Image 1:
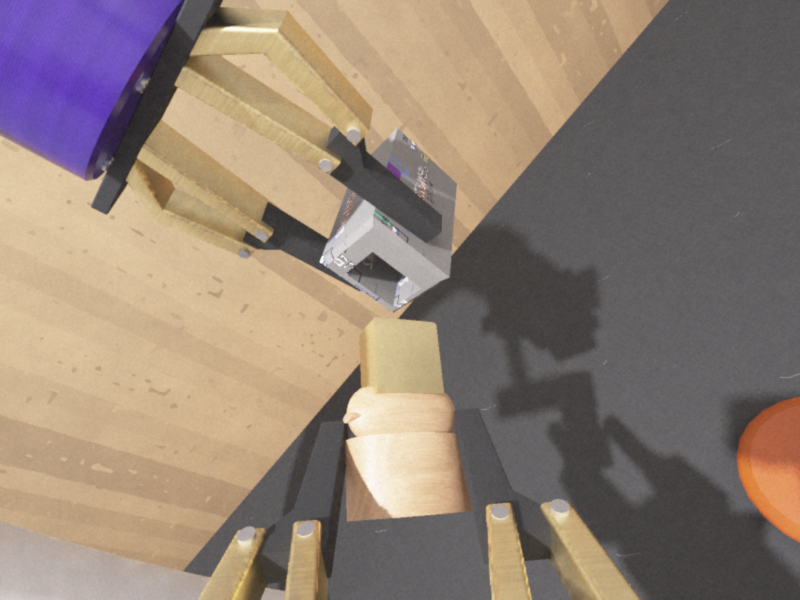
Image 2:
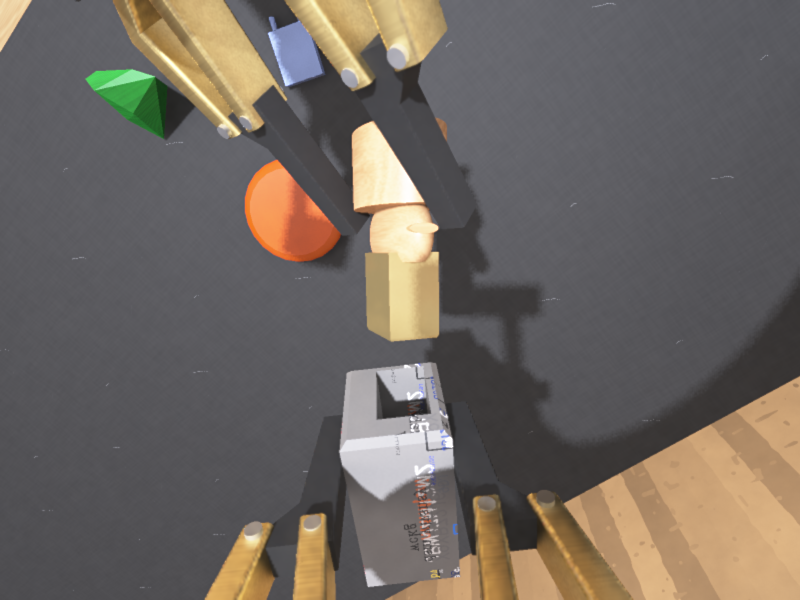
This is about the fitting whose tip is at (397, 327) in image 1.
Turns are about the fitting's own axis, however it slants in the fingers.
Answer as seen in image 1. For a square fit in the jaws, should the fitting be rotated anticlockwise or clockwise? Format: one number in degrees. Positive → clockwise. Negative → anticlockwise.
-25.6
